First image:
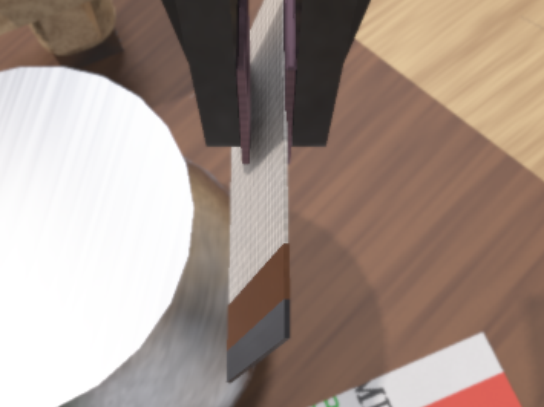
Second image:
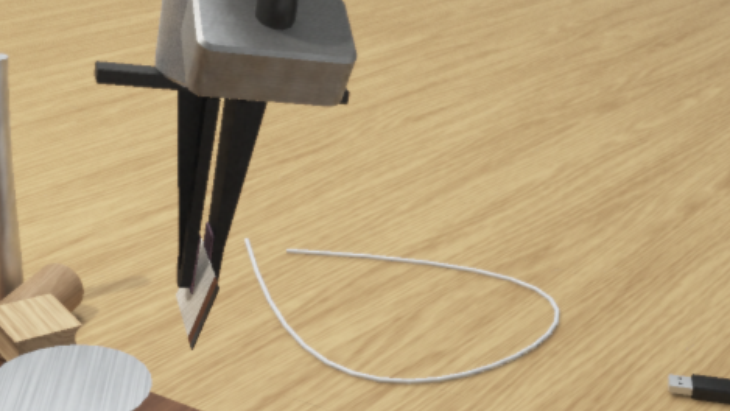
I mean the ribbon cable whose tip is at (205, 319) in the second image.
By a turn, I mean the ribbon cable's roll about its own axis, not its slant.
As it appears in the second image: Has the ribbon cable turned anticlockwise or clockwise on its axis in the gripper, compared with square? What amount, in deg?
14° clockwise
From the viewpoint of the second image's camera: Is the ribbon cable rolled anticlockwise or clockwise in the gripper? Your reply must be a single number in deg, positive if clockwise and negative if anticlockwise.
+14
